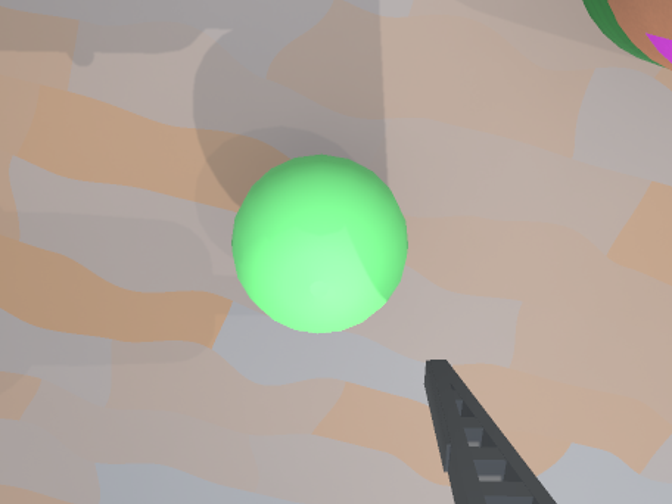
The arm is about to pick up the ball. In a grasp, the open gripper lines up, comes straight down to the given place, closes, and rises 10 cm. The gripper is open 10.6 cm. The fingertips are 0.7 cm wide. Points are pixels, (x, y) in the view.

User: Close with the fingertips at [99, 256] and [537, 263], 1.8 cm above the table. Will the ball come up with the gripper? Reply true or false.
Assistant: true
